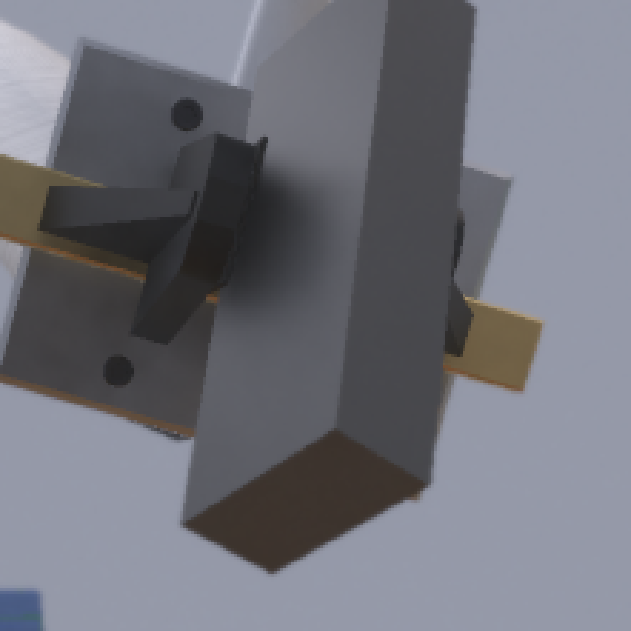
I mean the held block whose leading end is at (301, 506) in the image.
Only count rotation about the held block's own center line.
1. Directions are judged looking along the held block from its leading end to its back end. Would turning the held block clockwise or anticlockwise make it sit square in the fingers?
Anticlockwise
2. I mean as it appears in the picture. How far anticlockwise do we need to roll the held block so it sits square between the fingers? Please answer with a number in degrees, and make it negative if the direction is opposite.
24
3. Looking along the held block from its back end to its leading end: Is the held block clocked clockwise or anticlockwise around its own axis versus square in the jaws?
Anticlockwise
